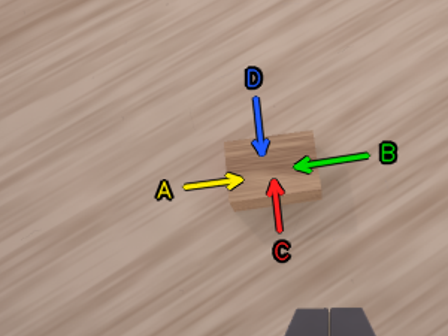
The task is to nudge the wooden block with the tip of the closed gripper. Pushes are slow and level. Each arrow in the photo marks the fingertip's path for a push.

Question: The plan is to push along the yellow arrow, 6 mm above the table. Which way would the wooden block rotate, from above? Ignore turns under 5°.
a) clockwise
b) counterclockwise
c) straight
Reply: c
